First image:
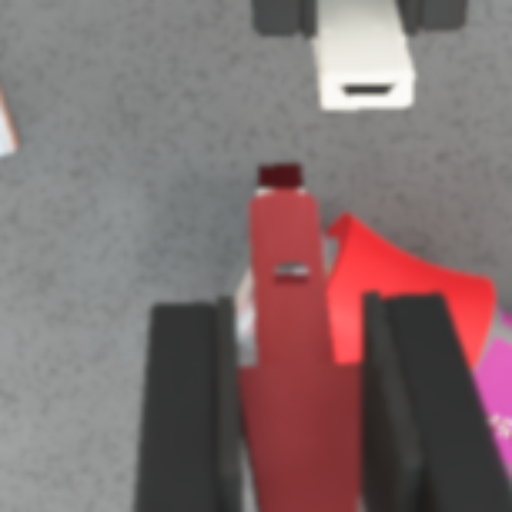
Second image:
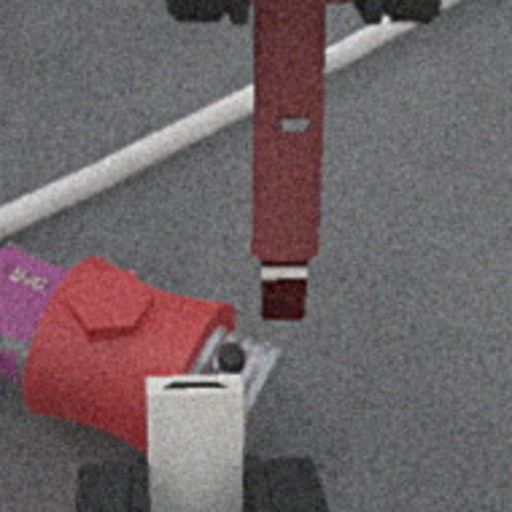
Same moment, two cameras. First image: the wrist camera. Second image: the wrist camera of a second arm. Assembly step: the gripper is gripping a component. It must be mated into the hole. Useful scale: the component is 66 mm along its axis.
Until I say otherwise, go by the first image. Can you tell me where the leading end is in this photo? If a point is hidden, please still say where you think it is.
[279, 165]
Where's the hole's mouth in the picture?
[367, 89]
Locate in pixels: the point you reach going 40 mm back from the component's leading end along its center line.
[302, 437]
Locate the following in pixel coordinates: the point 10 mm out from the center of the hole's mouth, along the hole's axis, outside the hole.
[378, 146]
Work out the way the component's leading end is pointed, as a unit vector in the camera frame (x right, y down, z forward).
[-0.01, -0.51, 0.86]
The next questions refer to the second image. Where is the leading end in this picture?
[282, 319]
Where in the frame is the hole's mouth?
[194, 384]
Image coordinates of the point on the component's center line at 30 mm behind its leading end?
[289, 36]
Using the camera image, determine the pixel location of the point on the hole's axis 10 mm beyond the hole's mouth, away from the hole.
[194, 291]
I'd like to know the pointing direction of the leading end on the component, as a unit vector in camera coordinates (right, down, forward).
[0.02, 0.92, 0.39]
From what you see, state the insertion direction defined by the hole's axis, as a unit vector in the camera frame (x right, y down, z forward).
[0.03, 0.95, 0.32]
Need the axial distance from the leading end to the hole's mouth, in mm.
4.4 mm
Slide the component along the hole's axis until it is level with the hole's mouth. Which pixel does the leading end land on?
[281, 357]
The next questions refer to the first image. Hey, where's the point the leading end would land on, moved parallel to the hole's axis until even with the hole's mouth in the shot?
[277, 141]
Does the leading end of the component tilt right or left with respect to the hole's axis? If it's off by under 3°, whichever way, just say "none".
none
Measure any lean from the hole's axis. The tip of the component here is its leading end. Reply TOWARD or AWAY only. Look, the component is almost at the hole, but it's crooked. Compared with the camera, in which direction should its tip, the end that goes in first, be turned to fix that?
TOWARD
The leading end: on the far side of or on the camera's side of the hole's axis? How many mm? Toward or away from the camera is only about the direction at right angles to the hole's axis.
Far side, 5.3 mm
